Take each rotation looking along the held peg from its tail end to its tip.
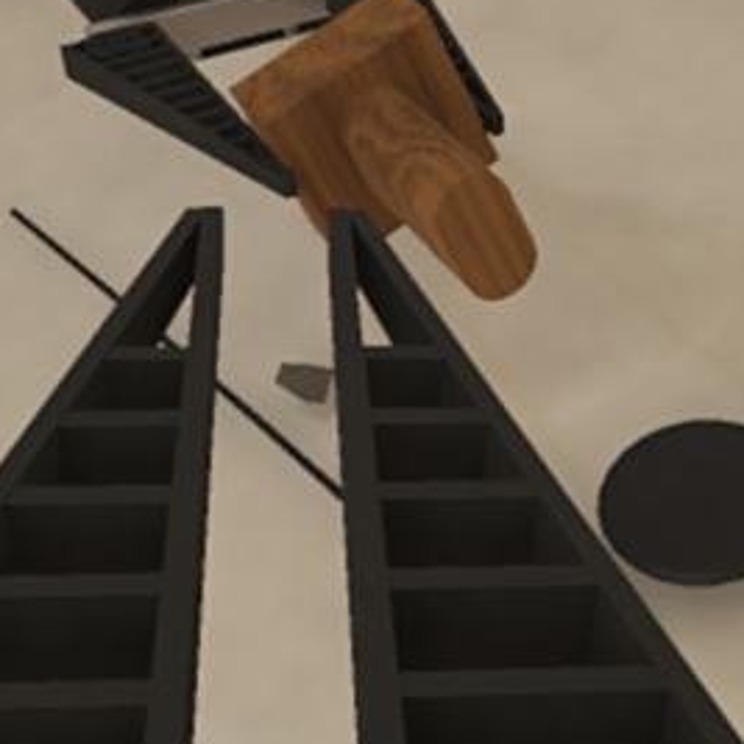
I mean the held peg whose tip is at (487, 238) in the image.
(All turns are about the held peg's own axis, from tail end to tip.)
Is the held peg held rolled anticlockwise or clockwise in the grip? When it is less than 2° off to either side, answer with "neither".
Clockwise

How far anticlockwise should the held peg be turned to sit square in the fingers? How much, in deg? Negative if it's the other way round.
+21
